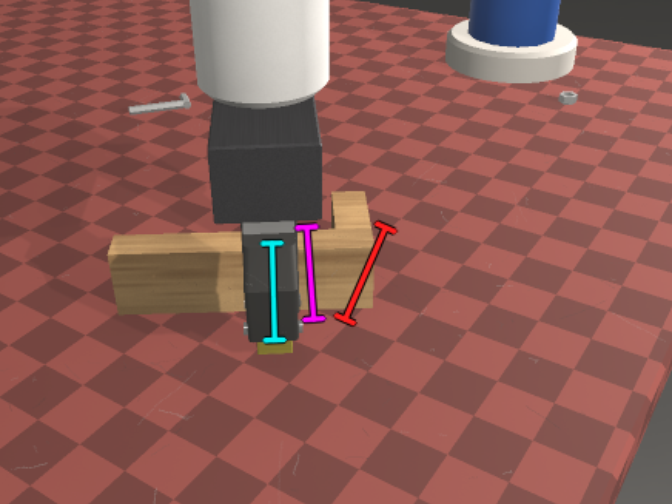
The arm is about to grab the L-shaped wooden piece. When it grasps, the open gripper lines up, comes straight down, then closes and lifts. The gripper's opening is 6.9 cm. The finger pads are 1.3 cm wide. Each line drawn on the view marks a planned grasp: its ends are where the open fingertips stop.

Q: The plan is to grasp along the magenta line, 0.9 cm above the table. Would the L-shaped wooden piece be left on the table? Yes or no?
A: No
